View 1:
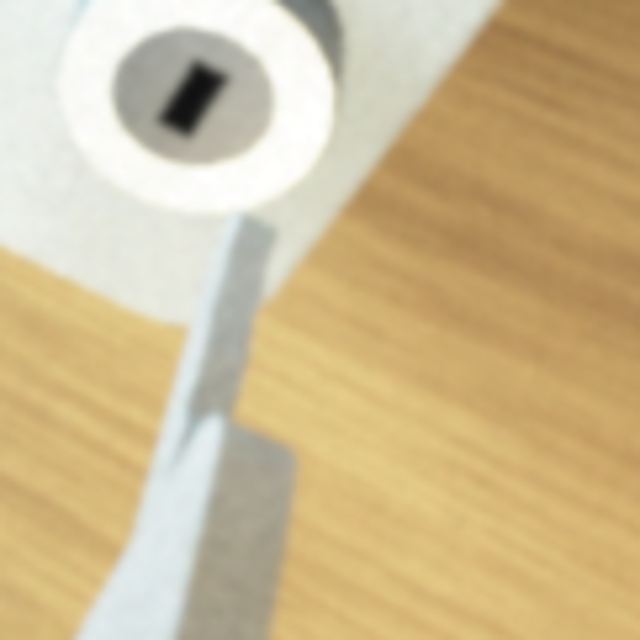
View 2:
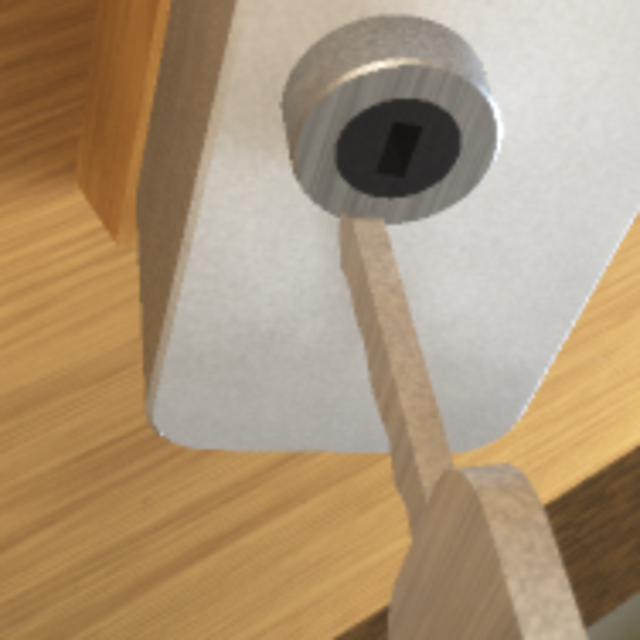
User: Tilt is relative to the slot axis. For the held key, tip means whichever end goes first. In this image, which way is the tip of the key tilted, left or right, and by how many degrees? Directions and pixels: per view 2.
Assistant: Left, 2 degrees
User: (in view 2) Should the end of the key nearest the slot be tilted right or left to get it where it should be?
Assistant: right
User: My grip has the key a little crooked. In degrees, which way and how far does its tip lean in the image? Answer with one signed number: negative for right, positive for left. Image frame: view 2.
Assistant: 2°
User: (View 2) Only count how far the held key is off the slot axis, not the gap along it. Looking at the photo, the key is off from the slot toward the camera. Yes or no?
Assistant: Yes
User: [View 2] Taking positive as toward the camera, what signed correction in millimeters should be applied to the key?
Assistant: -2.7 mm
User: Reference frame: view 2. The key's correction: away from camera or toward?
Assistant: Away from the camera.
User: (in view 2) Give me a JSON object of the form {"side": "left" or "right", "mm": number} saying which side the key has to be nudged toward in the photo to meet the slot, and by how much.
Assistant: {"side": "right", "mm": 5.3}
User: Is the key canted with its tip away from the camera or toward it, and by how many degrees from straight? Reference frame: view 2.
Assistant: Tip toward the camera, 4°
